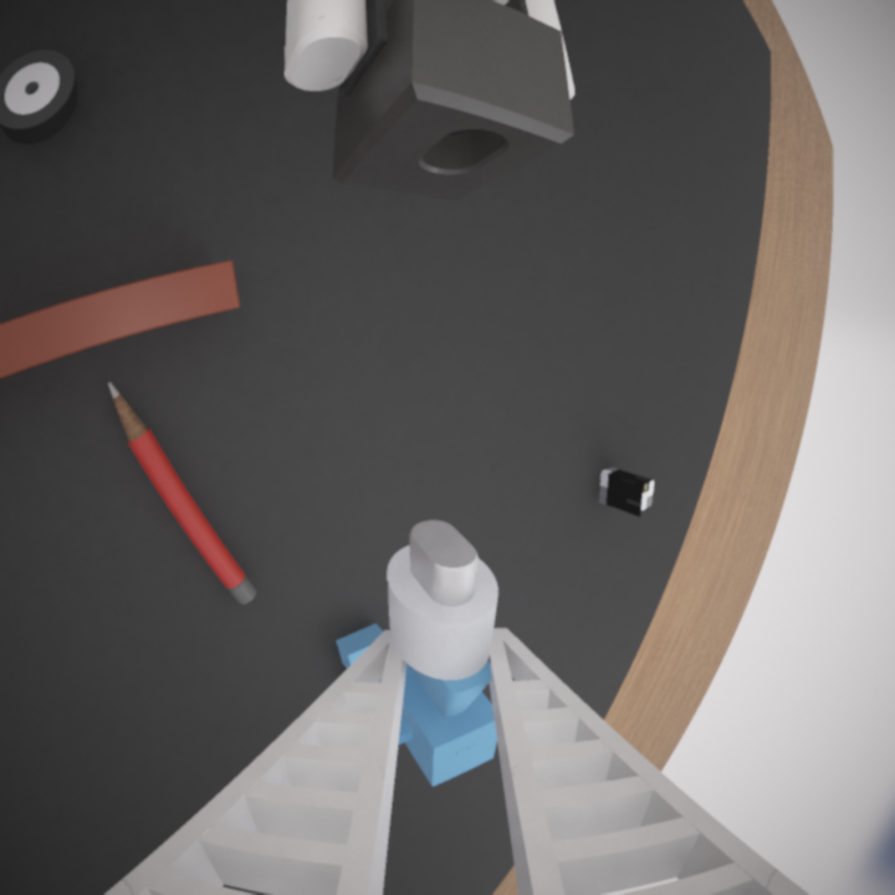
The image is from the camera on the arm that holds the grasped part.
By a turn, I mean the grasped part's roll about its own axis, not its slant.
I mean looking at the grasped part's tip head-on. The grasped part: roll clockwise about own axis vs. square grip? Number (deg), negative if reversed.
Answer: -29
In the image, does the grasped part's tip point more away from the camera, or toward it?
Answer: Toward
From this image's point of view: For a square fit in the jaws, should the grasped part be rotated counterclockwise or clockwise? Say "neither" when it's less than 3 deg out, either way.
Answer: Clockwise
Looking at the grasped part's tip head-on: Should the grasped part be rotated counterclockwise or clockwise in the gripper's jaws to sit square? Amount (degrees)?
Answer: Clockwise, 29 deg
